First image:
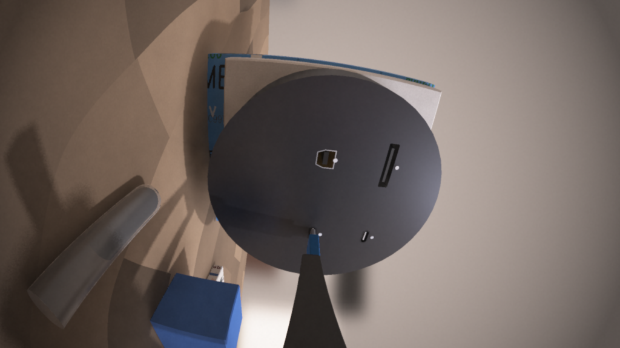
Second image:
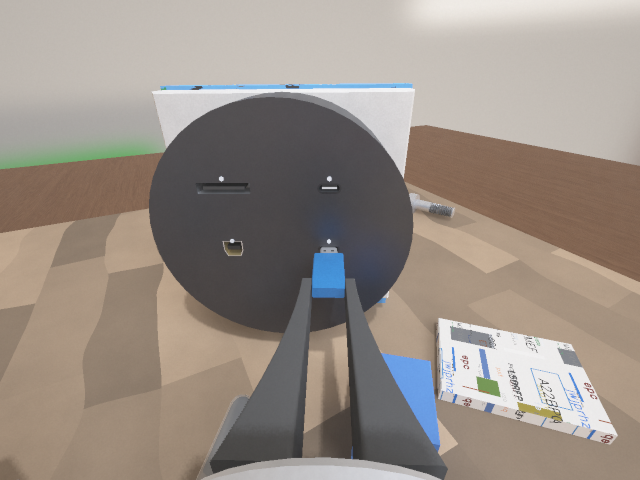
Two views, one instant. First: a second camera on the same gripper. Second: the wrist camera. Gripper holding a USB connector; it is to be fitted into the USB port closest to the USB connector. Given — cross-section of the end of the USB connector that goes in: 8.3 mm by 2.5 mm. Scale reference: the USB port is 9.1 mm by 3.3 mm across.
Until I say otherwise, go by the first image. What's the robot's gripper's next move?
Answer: It's lined up and straight, so slide it straight in.
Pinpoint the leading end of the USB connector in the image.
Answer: (312, 233)
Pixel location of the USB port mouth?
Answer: (312, 233)
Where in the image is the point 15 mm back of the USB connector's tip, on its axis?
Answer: (312, 253)
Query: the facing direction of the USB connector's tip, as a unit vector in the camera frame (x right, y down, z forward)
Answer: [-0.01, -0.50, 0.87]
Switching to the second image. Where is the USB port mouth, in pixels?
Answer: (328, 249)
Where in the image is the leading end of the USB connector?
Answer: (328, 249)
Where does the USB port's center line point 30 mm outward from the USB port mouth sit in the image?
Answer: (328, 287)
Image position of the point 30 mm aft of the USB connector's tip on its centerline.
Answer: (328, 287)
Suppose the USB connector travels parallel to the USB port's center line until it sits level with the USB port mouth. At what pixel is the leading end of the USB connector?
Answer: (328, 249)
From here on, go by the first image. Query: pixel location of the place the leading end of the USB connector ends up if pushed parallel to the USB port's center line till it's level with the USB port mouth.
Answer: (312, 233)
